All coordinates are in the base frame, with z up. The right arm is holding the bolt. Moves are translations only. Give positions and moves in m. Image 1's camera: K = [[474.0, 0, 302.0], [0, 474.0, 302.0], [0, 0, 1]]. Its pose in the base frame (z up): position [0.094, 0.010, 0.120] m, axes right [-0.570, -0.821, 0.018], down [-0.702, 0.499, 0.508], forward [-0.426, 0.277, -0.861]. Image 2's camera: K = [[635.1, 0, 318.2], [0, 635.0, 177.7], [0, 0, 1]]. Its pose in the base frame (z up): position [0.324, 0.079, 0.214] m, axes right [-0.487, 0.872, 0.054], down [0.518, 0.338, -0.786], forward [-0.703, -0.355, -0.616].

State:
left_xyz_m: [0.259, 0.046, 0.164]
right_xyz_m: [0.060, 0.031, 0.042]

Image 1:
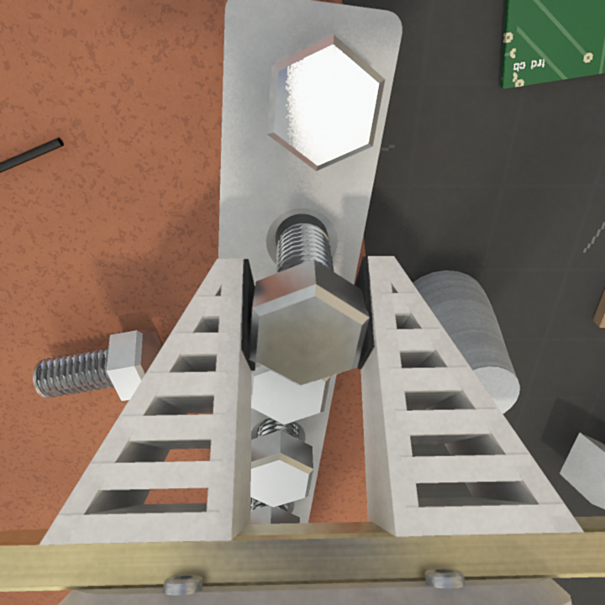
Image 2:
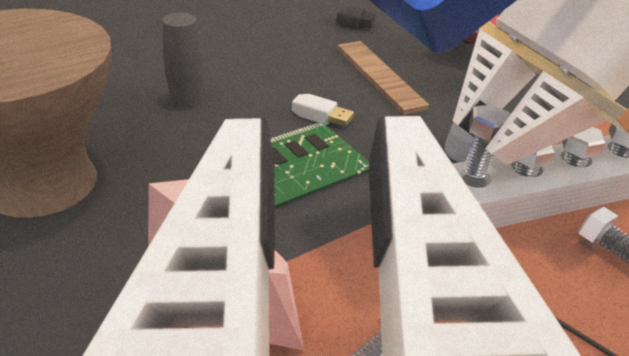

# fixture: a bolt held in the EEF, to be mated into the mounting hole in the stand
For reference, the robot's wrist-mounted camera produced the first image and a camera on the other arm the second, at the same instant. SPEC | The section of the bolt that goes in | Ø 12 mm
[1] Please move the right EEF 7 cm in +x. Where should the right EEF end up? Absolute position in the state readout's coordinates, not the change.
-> [0.130, 0.031, 0.042]
